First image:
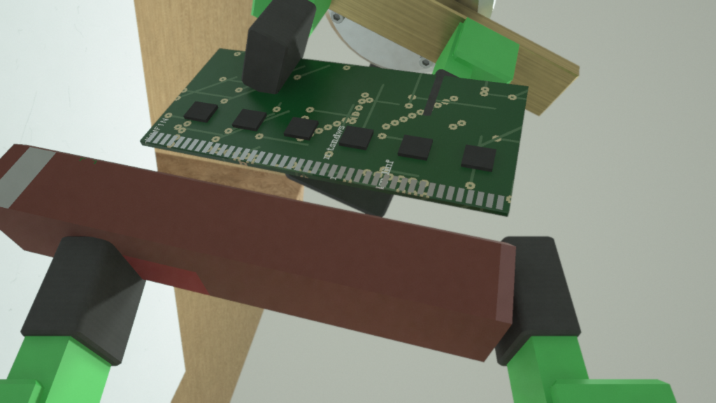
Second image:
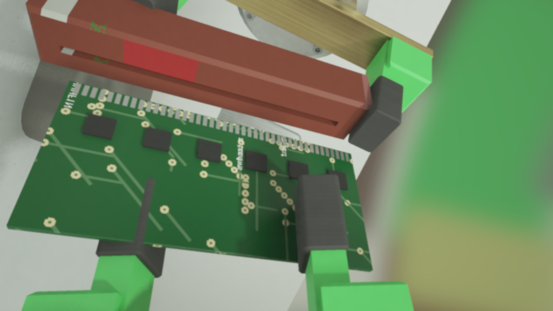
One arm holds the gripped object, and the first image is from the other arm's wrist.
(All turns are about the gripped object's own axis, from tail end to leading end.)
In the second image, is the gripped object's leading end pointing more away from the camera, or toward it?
away

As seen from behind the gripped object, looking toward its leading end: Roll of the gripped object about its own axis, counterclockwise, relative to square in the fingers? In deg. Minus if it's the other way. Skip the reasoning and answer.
-23.8

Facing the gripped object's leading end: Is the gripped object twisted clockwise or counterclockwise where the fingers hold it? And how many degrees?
counterclockwise, 23.8°

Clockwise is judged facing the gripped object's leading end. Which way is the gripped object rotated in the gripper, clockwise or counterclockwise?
counterclockwise
